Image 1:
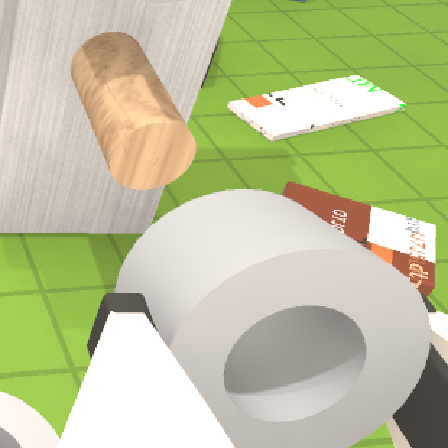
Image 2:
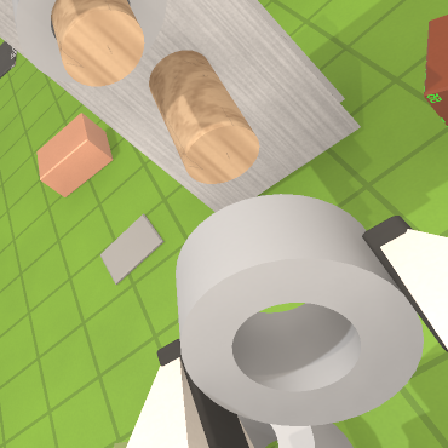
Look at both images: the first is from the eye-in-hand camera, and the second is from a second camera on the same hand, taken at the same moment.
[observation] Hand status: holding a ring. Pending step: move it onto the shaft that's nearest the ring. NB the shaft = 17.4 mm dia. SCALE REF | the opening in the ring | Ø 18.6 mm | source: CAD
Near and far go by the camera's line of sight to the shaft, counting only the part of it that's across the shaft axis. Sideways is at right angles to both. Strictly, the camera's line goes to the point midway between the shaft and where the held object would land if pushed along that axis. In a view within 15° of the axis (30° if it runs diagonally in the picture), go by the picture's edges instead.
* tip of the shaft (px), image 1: (152, 157)
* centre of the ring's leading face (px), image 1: (221, 288)
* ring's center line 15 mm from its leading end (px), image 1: (268, 338)
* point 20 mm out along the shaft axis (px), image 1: (183, 221)
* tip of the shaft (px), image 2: (221, 156)
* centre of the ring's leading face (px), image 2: (271, 274)
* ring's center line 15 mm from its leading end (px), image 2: (286, 322)
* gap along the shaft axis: 0.040 m
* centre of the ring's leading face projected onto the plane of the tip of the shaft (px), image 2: (208, 152)
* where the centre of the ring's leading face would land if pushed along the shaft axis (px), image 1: (149, 144)
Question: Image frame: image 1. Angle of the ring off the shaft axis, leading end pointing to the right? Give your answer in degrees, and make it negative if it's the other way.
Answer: -10
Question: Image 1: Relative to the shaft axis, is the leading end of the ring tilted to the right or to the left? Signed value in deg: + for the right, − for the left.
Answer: -10
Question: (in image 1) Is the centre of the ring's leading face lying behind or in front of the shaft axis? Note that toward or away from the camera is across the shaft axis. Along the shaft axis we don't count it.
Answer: in front
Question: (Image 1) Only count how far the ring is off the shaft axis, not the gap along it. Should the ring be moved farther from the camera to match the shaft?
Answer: Yes
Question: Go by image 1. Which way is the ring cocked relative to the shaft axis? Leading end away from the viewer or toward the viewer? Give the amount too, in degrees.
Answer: 16° away
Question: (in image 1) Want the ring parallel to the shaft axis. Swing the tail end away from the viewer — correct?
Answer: yes
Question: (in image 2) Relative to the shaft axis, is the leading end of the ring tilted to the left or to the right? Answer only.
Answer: right
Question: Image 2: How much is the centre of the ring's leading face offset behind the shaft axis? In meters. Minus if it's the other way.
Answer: -0.003
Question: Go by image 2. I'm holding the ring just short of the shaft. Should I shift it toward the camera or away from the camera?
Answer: I should shift it away from the camera.
